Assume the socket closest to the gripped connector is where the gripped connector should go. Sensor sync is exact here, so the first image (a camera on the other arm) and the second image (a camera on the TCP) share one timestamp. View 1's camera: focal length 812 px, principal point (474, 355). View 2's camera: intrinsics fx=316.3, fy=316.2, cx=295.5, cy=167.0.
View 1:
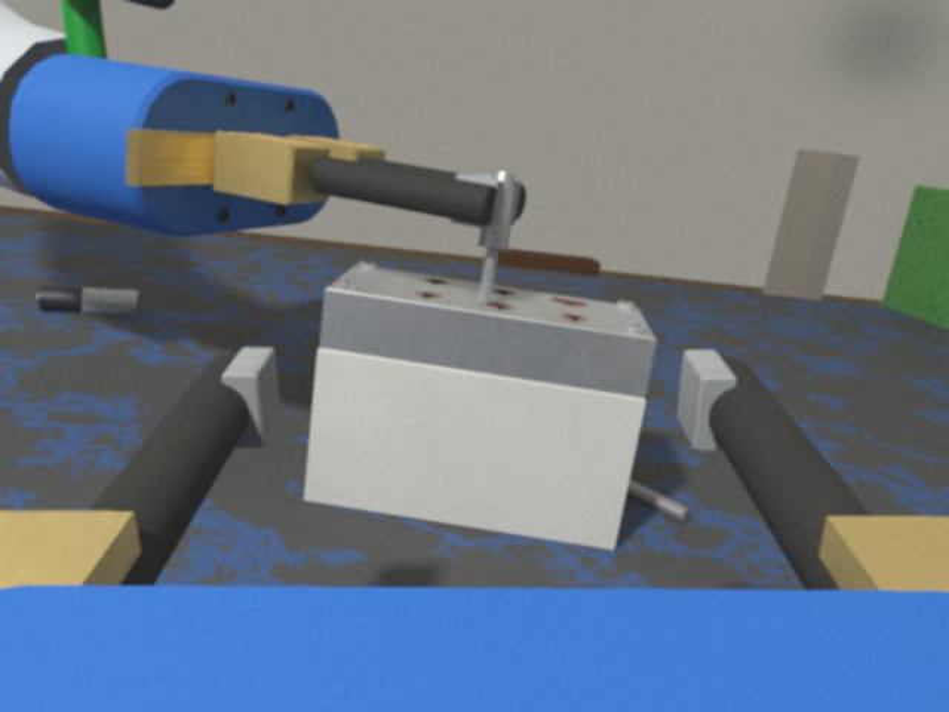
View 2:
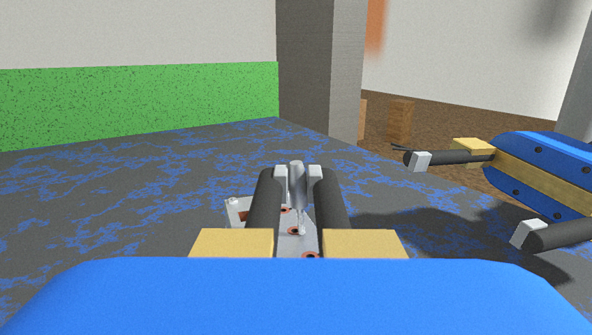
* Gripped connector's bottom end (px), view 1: (484, 301)
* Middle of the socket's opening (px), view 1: (500, 306)
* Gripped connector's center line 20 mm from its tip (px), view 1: (493, 241)
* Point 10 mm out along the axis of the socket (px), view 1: (505, 277)
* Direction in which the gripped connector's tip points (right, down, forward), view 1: [-0.15, 0.97, 0.20]
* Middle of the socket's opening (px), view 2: (295, 230)
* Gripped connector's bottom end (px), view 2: (301, 233)
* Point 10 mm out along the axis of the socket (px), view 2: (295, 215)
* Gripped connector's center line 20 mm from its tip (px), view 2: (299, 201)
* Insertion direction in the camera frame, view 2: [-0.01, 0.93, 0.37]
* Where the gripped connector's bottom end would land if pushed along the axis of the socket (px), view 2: (301, 235)
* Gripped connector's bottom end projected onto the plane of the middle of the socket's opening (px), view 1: (483, 304)
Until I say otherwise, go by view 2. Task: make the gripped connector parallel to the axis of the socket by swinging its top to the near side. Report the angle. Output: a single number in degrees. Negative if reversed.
-1
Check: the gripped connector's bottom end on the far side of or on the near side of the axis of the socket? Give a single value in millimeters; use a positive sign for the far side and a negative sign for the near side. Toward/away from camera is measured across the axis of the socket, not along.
-4.6
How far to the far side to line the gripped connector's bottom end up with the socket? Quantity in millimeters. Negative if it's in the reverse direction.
+4.6
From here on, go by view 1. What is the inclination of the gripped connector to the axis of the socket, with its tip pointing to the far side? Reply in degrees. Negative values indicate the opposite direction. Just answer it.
-5
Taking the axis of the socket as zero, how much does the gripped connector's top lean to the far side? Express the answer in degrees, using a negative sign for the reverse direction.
+5
